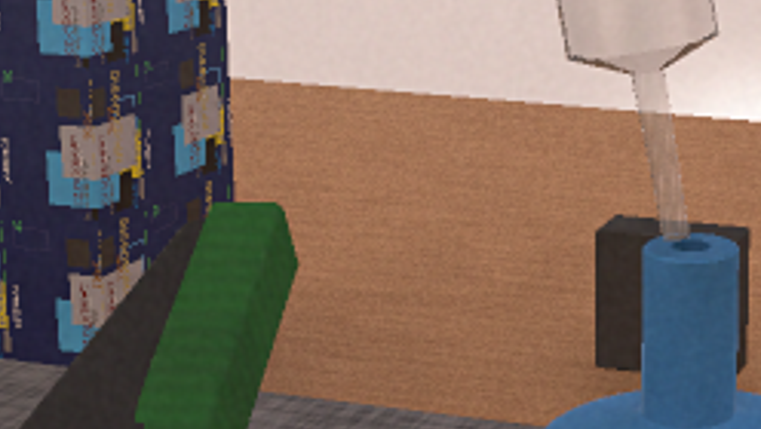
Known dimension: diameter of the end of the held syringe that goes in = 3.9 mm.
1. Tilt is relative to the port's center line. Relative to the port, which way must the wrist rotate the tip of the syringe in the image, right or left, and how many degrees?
Left, 10.3 degrees
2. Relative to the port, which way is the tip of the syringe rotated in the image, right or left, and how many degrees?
Right, 10.3 degrees
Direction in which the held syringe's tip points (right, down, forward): [0.16, 0.98, 0.12]
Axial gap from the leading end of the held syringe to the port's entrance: 1.7 mm
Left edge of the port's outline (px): (671, 245)
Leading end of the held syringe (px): (676, 237)
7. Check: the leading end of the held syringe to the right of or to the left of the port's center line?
Left
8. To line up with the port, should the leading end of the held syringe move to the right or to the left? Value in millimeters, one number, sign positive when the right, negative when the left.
1.7
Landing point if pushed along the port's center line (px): (676, 251)
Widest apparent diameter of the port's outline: 40 px
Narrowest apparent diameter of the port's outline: 12 px
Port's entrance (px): (691, 245)
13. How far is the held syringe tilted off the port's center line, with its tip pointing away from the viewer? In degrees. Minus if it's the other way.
-6.1
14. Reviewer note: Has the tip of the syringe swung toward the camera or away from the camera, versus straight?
The tip has swung 6.1° toward the camera.
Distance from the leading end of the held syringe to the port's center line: 2.9 mm
